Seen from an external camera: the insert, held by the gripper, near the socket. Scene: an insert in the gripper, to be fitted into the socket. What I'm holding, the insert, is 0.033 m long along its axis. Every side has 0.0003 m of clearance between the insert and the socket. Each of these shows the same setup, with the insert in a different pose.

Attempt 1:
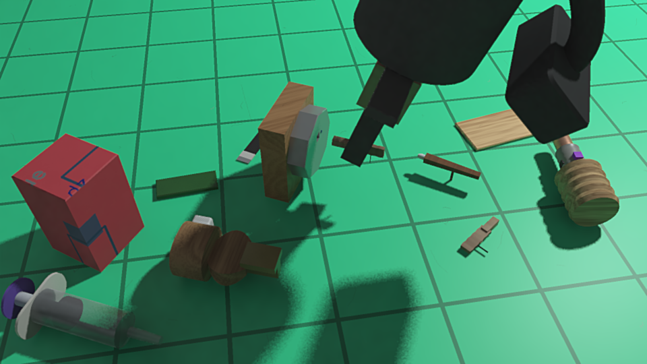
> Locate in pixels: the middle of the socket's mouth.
[318, 136]
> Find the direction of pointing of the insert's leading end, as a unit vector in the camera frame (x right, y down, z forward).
[-0.94, -0.24, 0.23]

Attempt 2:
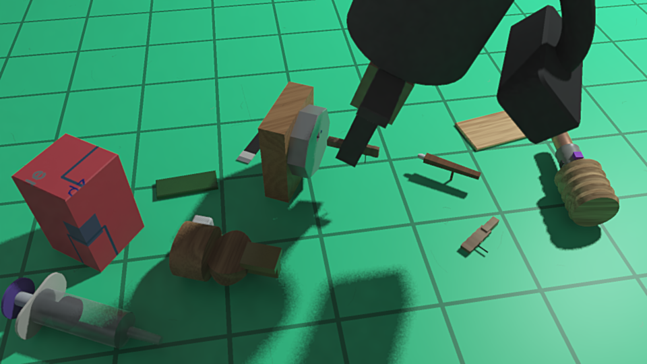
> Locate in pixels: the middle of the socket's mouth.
[318, 136]
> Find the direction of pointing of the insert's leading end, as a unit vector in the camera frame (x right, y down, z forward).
[-0.94, -0.24, 0.24]

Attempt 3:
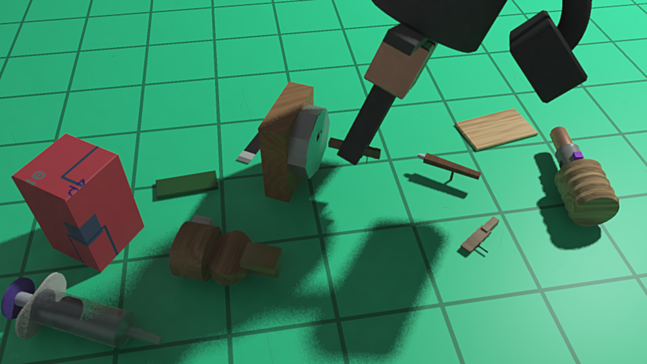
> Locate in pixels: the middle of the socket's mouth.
[318, 136]
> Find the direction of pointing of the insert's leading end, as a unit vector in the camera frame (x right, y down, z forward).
[-0.94, -0.24, 0.23]

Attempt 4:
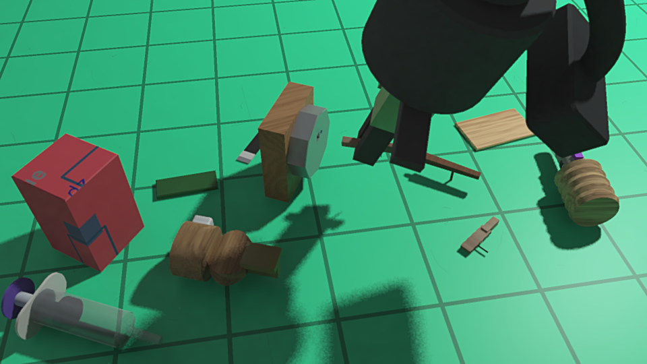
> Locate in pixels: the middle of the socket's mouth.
[318, 136]
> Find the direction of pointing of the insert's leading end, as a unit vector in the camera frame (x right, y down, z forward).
[-0.98, -0.15, 0.14]
